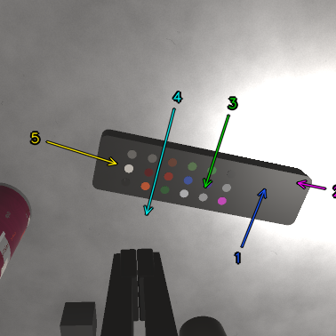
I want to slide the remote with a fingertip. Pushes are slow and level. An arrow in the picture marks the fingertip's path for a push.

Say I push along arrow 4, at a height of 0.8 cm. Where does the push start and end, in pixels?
From (174, 109) to (146, 214)

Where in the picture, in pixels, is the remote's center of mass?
(200, 178)

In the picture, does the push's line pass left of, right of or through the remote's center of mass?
Left of it

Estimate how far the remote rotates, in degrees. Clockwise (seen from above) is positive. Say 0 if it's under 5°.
-44
